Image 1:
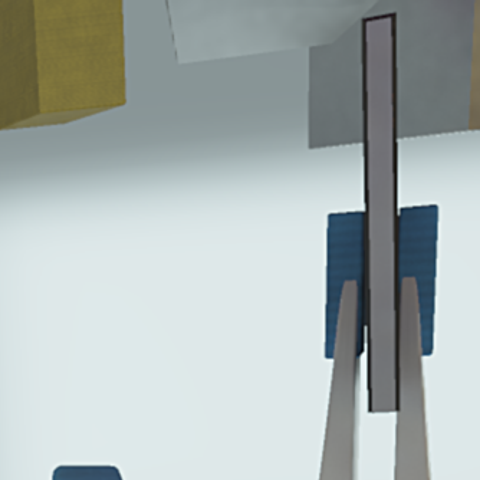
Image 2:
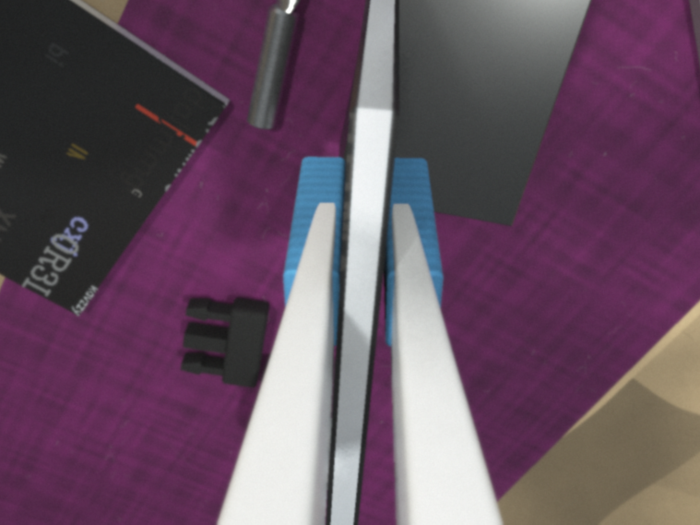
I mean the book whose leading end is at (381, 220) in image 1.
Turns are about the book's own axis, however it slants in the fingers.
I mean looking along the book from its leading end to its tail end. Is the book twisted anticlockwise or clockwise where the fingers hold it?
anticlockwise
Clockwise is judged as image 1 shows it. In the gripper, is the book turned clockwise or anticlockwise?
anticlockwise
